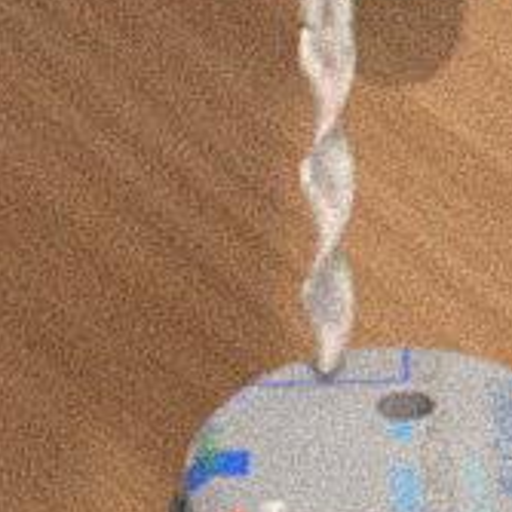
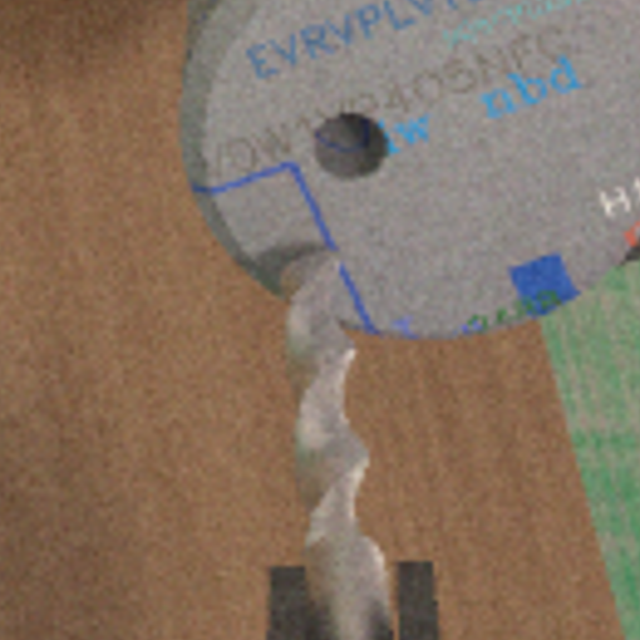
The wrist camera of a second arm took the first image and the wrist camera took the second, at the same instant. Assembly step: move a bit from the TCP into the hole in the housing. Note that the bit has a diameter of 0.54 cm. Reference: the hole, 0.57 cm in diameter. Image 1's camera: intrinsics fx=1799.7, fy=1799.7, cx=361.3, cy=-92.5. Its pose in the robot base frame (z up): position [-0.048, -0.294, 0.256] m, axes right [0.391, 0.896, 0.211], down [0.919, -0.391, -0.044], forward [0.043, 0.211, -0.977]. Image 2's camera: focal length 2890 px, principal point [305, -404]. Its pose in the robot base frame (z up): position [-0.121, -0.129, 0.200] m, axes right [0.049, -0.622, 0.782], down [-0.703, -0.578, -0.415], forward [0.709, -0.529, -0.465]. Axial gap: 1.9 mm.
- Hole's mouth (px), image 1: [405, 404]
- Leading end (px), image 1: [326, 357]
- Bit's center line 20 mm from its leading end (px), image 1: [326, 180]
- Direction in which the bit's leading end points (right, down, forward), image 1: [0.00, 0.94, 0.33]
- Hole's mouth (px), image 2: [349, 147]
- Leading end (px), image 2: [311, 268]
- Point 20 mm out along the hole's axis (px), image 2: [353, 299]
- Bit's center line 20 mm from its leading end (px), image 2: [326, 415]
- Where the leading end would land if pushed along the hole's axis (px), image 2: [311, 254]
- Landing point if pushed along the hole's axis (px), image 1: [327, 374]
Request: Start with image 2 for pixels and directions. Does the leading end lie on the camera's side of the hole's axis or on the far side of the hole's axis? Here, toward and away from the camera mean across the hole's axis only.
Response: Far side
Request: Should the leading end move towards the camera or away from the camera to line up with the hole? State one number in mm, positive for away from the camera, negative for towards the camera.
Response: -9.5
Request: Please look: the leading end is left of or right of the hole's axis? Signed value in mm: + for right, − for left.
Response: -3.1
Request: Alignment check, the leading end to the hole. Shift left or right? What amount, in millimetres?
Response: 3.1 mm right
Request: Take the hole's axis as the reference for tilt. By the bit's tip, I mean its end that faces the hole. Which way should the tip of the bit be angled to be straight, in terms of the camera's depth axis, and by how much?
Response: Toward the camera, 3°
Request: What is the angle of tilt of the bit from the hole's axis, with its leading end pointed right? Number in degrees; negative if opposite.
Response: -3
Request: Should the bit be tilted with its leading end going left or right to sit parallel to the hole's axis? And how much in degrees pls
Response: 3° right
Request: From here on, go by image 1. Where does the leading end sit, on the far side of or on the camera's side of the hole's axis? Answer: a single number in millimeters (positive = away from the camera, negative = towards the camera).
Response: 6.4
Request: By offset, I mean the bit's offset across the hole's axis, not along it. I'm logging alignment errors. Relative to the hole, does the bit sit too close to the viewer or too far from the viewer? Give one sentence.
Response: It sits too far from the viewer.
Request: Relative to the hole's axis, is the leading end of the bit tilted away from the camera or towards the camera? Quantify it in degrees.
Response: 4° away
